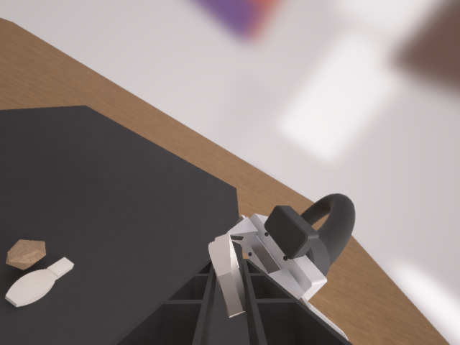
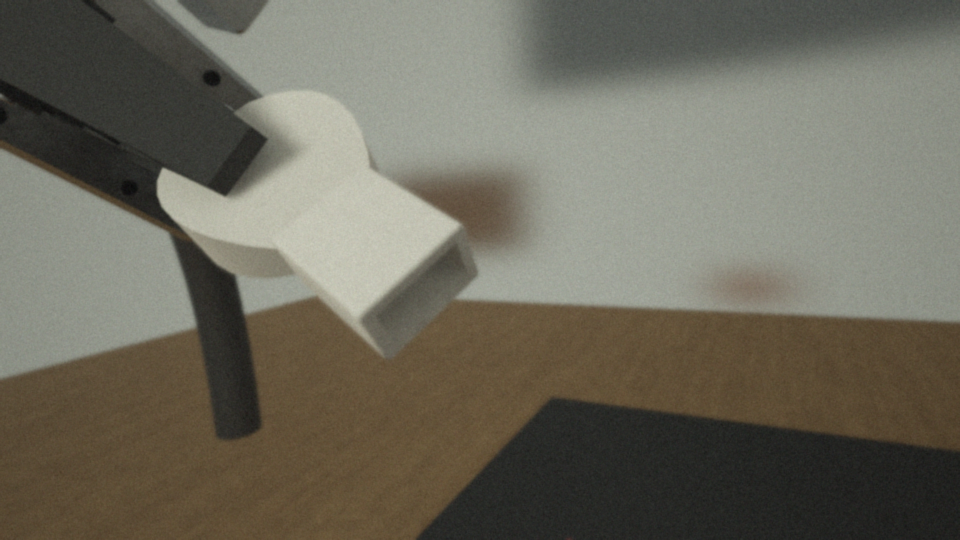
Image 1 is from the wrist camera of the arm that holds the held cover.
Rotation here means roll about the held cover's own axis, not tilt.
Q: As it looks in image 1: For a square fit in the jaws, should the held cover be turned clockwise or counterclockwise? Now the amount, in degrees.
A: clockwise, 18°

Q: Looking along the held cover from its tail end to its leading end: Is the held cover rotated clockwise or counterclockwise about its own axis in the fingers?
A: counterclockwise

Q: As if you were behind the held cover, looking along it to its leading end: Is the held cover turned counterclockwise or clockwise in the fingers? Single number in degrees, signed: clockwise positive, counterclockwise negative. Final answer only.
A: -18
